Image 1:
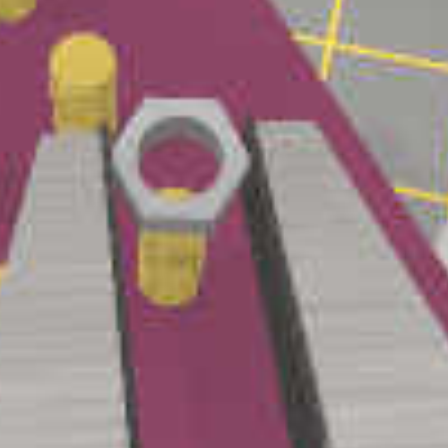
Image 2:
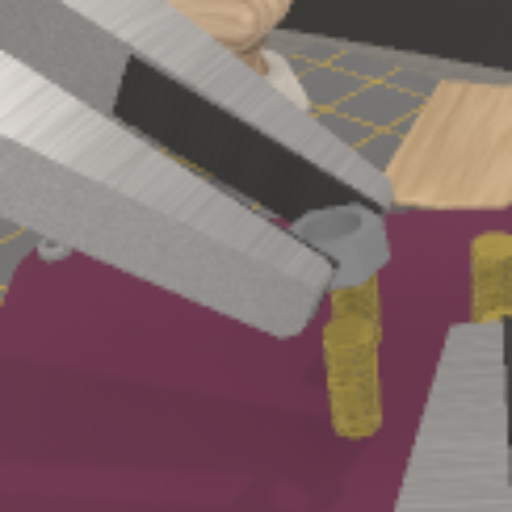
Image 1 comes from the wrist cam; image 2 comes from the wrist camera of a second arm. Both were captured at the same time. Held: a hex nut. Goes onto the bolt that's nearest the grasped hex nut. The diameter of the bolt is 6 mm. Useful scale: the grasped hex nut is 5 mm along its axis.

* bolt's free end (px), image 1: x=174, y=216
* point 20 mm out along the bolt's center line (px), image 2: x=335, y=172
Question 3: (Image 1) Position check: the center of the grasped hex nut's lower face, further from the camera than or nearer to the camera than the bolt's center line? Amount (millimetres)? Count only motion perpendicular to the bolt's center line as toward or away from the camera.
nearer, 0.3 mm
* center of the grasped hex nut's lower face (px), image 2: x=340, y=268
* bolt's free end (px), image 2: x=348, y=330
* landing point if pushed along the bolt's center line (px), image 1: x=174, y=219
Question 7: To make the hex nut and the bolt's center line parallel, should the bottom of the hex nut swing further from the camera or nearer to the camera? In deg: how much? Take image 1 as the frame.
nearer, 10°
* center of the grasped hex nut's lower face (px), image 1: x=178, y=177
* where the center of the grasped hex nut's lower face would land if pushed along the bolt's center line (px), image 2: x=345, y=329
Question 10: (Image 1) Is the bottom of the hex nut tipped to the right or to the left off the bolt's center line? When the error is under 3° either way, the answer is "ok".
ok
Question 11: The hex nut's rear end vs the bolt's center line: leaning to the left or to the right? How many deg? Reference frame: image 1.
left, 1°
